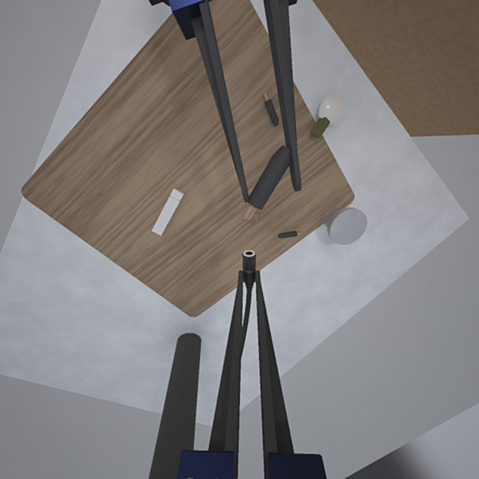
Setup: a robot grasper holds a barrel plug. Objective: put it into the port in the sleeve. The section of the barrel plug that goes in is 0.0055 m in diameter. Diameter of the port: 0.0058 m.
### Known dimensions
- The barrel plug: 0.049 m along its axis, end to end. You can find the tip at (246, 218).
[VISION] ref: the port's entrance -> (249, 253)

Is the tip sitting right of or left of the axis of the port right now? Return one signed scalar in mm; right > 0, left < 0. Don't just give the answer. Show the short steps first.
Tip at (246, 218), port at (249, 253)
Gap along the axis ≈ 26.9 mm
Pushed straight in, it lands at (246, 253)
Its miss has a component of 2.4 px left
Scale that way ≈ 1.37 px/mm
Offset = 2.4 / 1.37 = 1.8 mm
Answer: -1.8
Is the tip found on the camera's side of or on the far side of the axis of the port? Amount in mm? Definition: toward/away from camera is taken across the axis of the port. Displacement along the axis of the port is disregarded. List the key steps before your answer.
Tip at (246, 218), port at (249, 253)
Gap along the axis ≈ 26.9 mm
Pushed straight in, it lands at (246, 253)
Its miss has a component of 0.0 px towards the camera
Scale that way ≈ 0.69 px/mm
Offset = 0.0 / 0.69 = 0.0 mm
Answer: 0.0 mm
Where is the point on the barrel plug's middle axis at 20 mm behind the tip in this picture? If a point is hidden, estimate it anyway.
(261, 192)
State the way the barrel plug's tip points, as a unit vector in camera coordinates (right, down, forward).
[-0.48, 0.78, 0.40]
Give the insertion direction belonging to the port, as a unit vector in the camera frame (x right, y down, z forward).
[0.02, 0.90, 0.44]
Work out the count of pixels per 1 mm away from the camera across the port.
0.7
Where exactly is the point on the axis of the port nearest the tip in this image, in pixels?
(248, 218)
